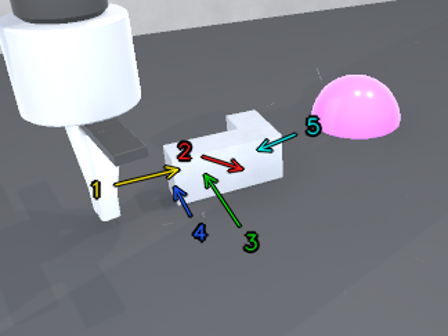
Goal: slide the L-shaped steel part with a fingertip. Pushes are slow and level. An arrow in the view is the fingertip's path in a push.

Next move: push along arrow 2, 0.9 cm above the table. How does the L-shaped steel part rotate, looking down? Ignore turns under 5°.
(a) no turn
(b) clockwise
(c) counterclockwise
c
